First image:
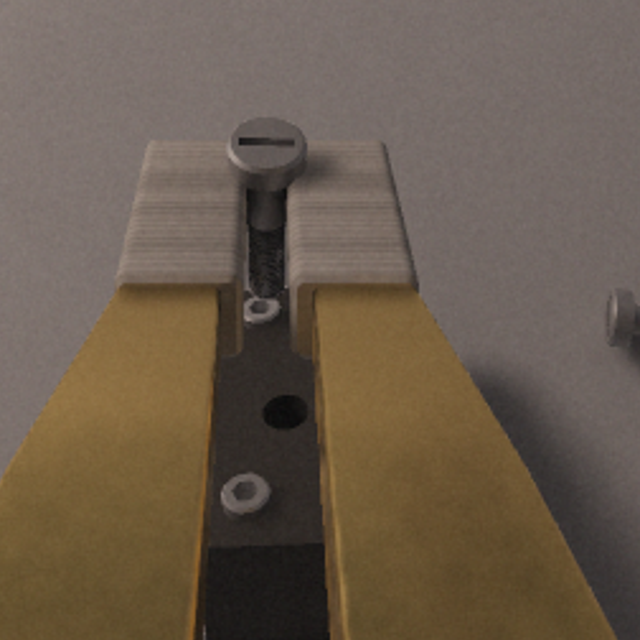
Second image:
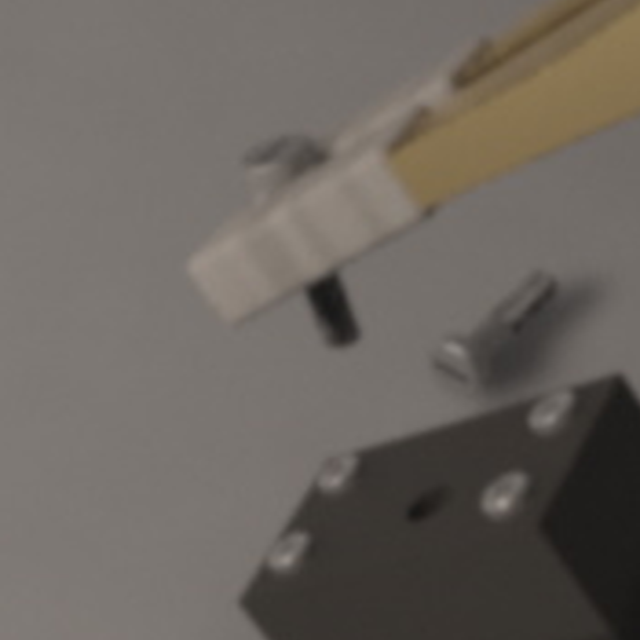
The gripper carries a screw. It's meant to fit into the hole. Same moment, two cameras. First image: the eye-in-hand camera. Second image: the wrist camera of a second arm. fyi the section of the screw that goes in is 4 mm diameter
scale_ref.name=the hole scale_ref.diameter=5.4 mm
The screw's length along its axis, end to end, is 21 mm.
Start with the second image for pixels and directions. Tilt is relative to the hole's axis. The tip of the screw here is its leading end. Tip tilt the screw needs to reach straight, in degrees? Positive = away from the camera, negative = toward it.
-4°
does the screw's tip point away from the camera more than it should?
yes
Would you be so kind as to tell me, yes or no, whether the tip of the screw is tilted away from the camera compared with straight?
Yes
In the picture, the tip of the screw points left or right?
left
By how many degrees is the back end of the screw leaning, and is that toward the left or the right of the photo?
14°, toward the right.
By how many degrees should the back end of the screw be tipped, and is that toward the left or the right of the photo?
14°, toward the left.
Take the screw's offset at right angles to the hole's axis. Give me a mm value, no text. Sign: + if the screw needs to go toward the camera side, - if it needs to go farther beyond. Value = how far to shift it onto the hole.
-2.0
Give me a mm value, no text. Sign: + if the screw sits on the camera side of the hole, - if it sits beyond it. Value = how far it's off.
2.0
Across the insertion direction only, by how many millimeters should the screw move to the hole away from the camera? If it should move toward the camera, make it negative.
+2.0 mm
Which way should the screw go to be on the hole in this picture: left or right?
left
